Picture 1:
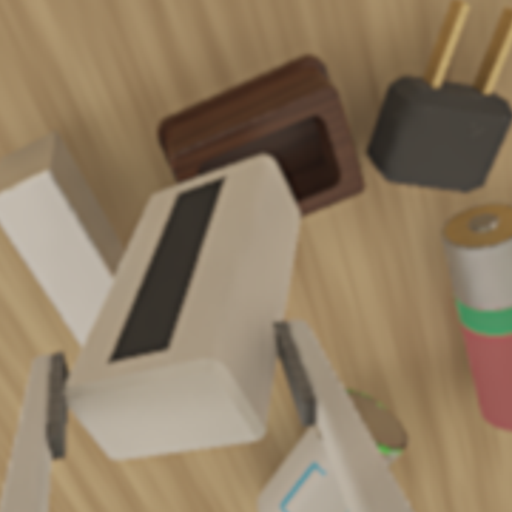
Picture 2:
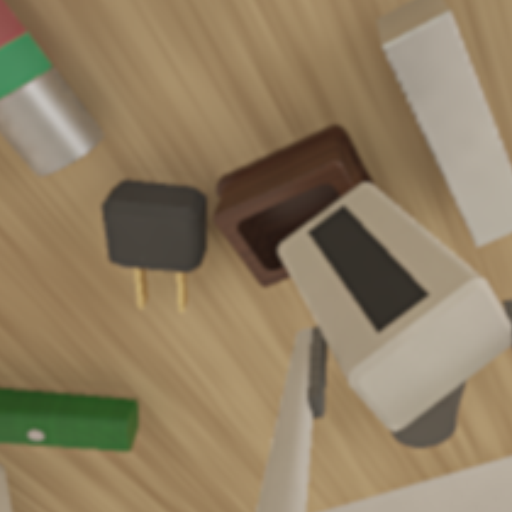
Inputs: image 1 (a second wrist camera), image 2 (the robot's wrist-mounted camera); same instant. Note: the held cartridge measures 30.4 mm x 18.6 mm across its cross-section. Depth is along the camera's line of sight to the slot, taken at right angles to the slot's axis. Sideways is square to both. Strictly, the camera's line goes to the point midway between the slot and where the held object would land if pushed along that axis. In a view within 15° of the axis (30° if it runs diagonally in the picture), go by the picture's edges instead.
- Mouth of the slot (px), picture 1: [269, 175]
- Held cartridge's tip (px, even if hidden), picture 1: [224, 206]
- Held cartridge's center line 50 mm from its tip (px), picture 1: [174, 364]
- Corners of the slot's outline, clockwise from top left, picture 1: [192, 166], [322, 110], [344, 183], [222, 233]
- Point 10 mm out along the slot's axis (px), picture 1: [278, 192]
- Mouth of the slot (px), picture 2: [297, 229]
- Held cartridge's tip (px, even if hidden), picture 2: [339, 237]
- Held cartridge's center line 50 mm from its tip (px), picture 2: [411, 327]
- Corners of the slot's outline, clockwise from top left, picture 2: [232, 224], [331, 180], [361, 234], [267, 274]
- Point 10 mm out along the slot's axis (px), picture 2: [295, 248]
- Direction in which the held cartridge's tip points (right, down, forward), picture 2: [-0.35, -0.42, 0.84]
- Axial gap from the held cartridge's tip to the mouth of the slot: 10.0 mm
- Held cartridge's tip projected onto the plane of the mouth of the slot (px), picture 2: [339, 218]
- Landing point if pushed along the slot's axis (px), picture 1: [218, 188]

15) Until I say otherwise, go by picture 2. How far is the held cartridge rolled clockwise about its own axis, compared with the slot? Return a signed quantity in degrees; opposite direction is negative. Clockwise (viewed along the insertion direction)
-5

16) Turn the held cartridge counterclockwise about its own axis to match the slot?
No

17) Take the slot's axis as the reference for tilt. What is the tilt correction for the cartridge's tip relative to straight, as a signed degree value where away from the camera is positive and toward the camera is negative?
-11°

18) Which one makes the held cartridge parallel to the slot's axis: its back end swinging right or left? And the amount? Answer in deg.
Left, 16°

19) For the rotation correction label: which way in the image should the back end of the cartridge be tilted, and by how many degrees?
Left, 16°

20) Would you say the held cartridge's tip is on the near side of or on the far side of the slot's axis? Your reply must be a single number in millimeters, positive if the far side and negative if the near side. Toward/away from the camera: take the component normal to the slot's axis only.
-4.3

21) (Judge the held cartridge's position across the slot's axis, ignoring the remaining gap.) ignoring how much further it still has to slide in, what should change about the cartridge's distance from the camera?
make it farther

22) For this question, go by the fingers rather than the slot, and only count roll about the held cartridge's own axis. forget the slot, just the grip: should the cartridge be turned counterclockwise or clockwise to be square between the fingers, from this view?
clockwise

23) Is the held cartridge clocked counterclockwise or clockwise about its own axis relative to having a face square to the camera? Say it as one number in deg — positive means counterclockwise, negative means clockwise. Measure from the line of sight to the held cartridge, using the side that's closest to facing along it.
-2
